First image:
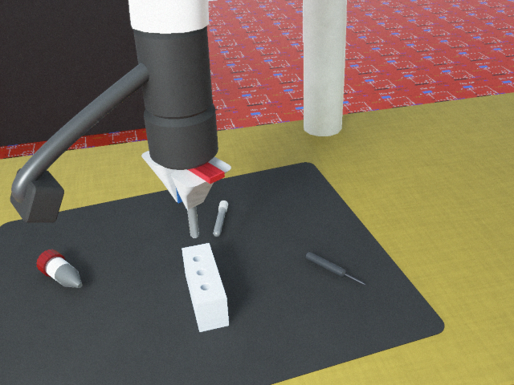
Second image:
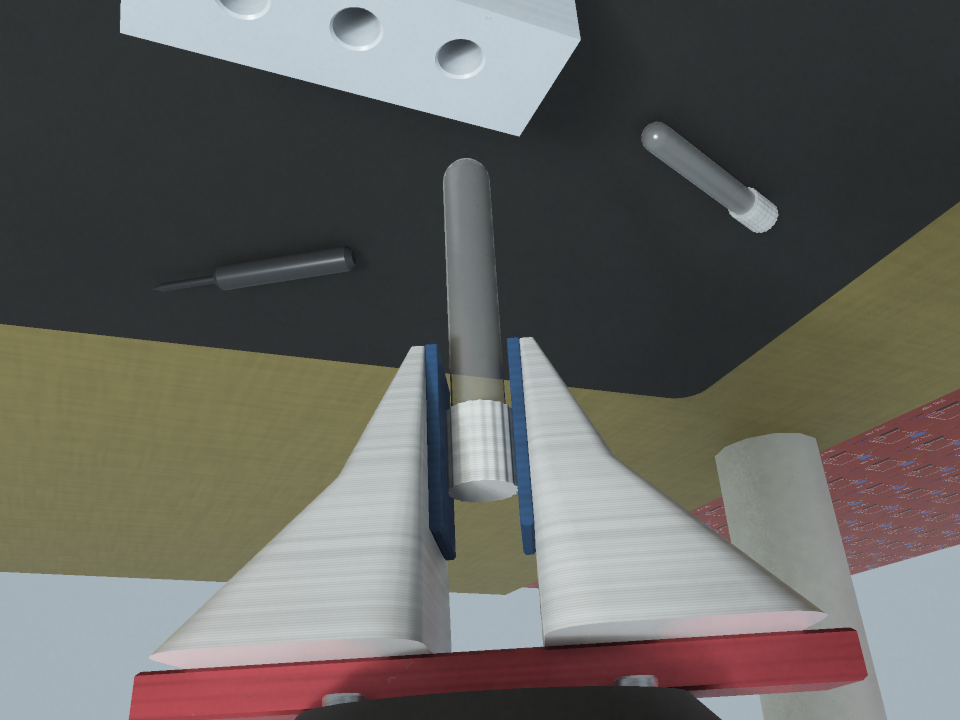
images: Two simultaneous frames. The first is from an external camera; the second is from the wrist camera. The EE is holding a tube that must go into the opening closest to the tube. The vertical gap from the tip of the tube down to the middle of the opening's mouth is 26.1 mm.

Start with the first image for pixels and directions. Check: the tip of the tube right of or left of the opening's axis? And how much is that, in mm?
0.2 mm right
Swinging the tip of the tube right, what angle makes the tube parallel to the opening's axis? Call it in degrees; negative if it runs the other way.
0
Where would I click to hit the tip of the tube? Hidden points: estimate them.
(195, 237)
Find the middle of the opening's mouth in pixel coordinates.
(197, 258)
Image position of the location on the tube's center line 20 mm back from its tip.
(193, 220)
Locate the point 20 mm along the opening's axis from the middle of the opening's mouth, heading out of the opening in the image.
(195, 242)
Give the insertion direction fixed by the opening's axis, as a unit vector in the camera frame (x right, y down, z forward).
[0.03, 0.83, 0.56]
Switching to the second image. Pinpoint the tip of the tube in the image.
(465, 164)
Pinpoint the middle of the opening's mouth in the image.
(460, 59)
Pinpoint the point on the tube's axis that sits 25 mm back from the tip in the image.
(471, 281)
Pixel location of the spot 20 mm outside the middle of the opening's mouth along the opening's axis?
(464, 138)
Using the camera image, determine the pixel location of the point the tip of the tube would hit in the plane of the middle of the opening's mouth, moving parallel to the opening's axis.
(459, 60)
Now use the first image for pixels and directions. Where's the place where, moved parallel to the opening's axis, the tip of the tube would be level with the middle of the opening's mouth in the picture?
(197, 258)
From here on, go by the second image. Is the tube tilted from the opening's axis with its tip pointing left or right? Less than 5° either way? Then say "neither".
neither
